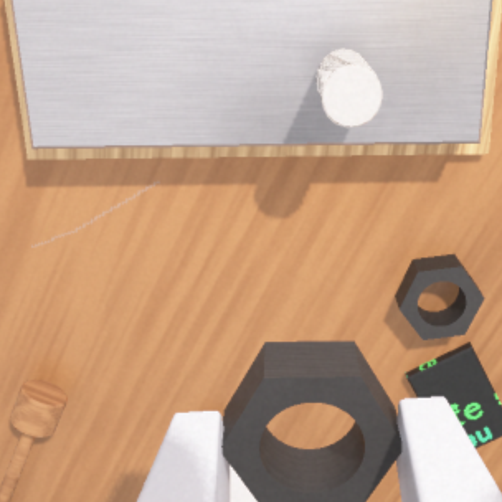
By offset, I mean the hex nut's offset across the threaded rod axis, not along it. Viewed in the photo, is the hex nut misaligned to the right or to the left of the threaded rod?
Left

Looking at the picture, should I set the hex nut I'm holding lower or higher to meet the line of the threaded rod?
higher
